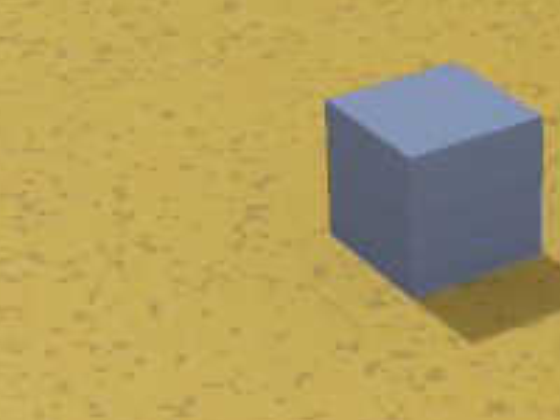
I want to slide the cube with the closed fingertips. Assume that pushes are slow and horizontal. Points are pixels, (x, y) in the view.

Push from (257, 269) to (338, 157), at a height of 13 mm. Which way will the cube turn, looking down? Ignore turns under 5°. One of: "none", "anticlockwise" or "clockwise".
clockwise
